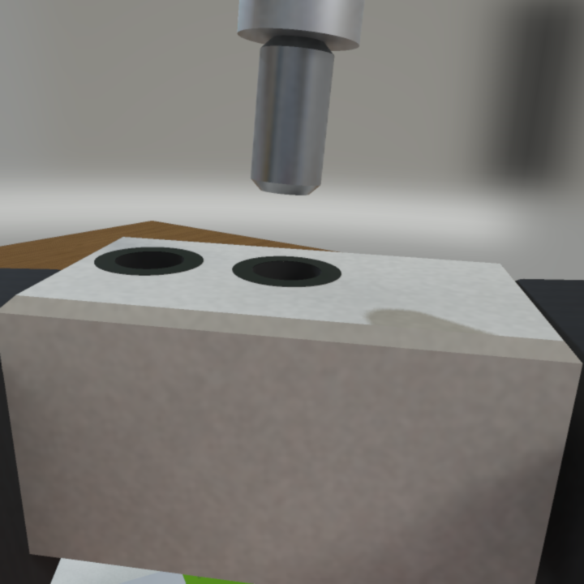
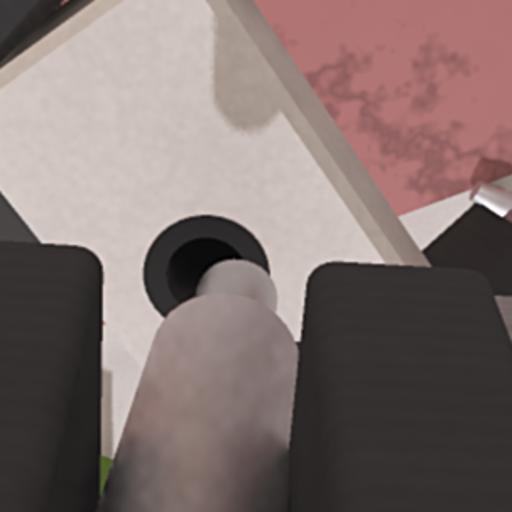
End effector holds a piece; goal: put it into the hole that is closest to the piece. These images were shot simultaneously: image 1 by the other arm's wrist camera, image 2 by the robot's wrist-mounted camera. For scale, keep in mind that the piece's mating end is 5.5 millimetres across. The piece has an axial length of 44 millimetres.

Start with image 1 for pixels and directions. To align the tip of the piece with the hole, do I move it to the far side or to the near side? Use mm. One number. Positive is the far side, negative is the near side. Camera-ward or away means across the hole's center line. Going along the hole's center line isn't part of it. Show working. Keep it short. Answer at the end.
Image 1: tip at (284, 192), hole at (286, 270)
Image 2: tip at (237, 293), hole at (206, 275)
Let g be the gap along the axis, d the offset away from image 1's camera, and s the offset to the right in image 1
s ≈ -0.4 mm
In image 1 it looks 6.1 mm out along the axis: 0.96 g + 0.28 d = 6.1
In image 2 it looks 2.2 mm across the axis (right is positive): -0.7 d - 0.71 s = 2.2
Solving: g = 7.2 mm, d = -2.7 mm
So: +2.7
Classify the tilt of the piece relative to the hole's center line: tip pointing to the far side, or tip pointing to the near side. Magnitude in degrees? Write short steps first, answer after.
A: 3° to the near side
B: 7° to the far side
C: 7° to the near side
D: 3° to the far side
If it were straight, the piece would be seen about 82° from end-on
It's seen about 85° from end-on
Its back end leans 85 - 82 = 3° to the far side, so its tip points to the near side
So: A
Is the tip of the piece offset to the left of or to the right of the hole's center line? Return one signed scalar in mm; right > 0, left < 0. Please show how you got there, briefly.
Tip at (284, 192), hole at (286, 270)
Gap along the axis ≈ 7.1 mm
Pushed straight in, it lands at (281, 279)
Its miss has a component of 5.1 px left
Scale that way ≈ 11.91 px/mm
Offset = 5.1 / 11.91 = 0.4 mm
So: -0.4
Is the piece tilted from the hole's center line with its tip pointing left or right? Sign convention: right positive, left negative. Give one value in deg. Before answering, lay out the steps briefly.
Tip at (284, 192)
10 mm back along its center line: (297, 55)
If it were straight, that would be at (289, 53)
The difference has a component of 7.2 px right
At about 13.7 px/mm, that's 7.2 / 13.7 = 0.5 mm
Its back end leans asin(0.5 / 10) = 3° that way, so its tip points left
So: -3
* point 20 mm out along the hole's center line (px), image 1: (297, 15)
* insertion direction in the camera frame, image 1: [-0.04, 0.95, 0.31]
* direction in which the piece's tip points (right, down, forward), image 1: [-0.09, 0.96, 0.26]
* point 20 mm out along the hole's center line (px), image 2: (199, 400)
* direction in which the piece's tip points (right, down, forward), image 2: [0.08, -0.39, 0.92]
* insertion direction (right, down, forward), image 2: [0.00, -0.39, 0.92]
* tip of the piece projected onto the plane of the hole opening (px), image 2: (237, 256)
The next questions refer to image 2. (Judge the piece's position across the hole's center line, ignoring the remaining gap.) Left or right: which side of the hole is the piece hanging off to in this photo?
right
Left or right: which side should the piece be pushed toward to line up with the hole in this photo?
left
